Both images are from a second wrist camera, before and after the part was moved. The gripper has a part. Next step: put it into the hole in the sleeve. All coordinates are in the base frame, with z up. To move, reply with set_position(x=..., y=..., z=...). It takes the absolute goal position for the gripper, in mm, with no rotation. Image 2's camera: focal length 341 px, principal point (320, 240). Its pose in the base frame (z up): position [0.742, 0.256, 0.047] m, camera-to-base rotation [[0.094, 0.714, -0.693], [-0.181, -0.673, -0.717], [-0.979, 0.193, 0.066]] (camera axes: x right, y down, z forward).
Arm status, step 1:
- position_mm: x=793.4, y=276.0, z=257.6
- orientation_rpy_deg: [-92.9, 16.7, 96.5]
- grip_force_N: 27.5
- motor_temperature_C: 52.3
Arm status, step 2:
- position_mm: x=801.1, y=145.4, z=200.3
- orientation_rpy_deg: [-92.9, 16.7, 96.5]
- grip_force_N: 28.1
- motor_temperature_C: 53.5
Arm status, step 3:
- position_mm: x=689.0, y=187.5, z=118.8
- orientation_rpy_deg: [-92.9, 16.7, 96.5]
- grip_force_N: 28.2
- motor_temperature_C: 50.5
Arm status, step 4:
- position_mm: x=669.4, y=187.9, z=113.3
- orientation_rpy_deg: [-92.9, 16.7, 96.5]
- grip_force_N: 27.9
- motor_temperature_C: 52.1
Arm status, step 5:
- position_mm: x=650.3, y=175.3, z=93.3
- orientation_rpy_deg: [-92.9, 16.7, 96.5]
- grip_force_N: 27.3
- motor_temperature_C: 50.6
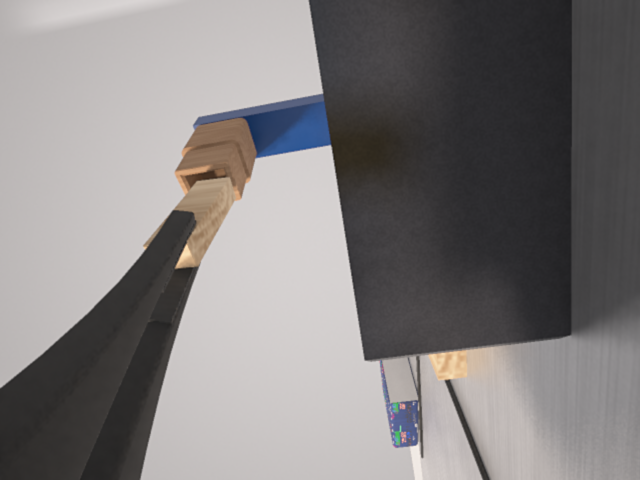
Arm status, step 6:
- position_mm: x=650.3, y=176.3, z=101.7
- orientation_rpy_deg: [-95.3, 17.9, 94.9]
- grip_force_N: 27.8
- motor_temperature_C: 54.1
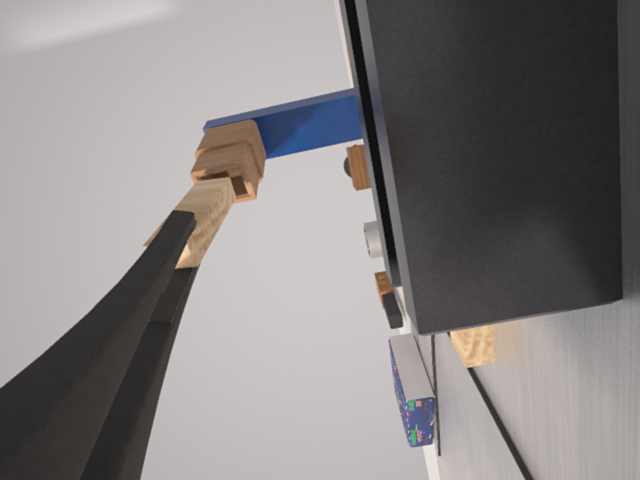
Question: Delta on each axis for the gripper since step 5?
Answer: x=0.0, y=1.0, z=8.4

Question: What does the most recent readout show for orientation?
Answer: [-95.3, 17.9, 94.9]

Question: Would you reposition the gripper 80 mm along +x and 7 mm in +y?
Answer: set_position(x=730.3, y=183.3, z=101.7)
